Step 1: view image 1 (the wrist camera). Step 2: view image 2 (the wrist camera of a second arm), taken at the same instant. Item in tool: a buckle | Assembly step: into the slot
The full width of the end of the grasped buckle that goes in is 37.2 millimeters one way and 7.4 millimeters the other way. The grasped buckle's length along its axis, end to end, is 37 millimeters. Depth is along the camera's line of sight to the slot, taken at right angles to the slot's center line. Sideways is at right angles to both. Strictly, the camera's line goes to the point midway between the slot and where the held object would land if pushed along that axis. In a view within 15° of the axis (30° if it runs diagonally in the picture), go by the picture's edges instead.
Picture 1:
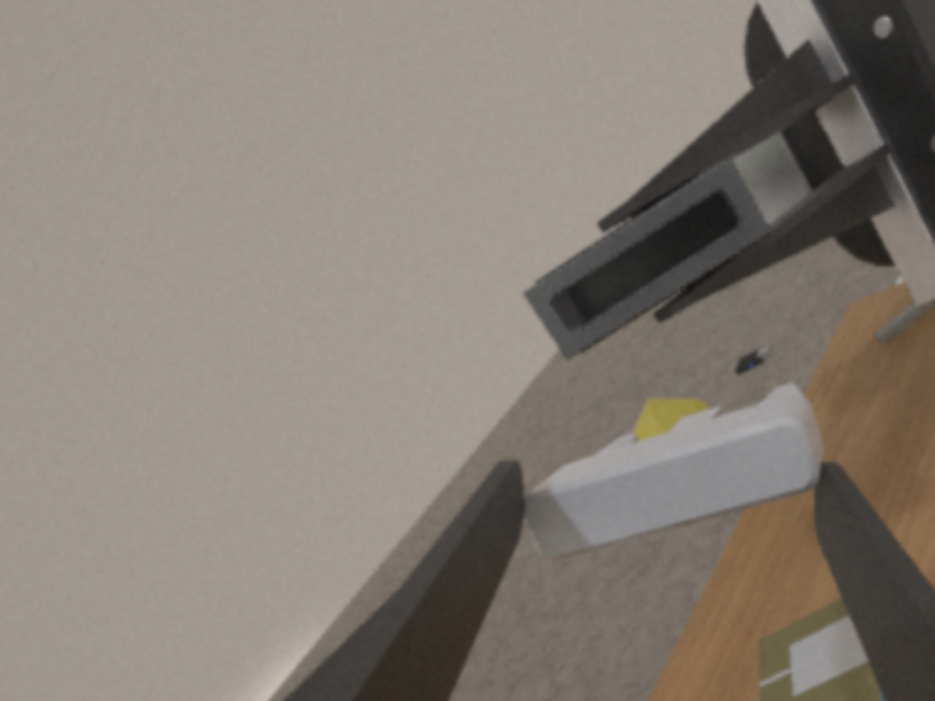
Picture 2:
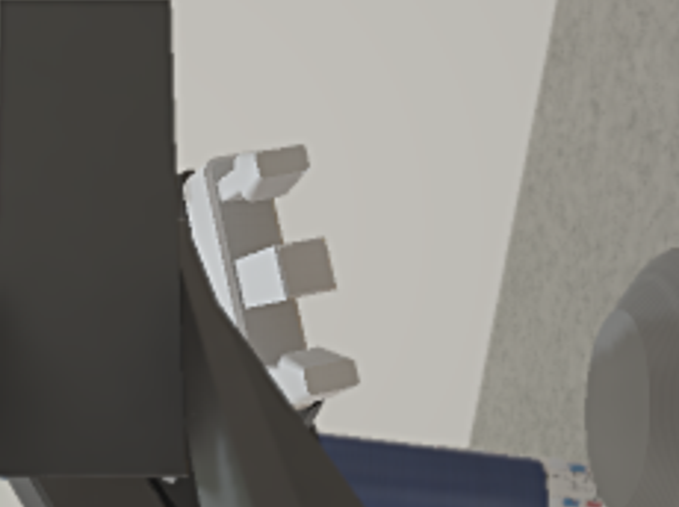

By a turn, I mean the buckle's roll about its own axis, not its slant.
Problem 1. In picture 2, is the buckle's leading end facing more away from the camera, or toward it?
Toward

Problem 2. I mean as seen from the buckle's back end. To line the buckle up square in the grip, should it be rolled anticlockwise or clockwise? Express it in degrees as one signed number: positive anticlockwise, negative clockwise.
-21

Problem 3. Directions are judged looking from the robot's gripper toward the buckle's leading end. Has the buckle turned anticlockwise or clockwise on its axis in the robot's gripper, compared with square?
Anticlockwise

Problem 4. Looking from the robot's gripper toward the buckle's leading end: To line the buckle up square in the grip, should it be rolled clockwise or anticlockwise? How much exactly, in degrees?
Clockwise, 21°
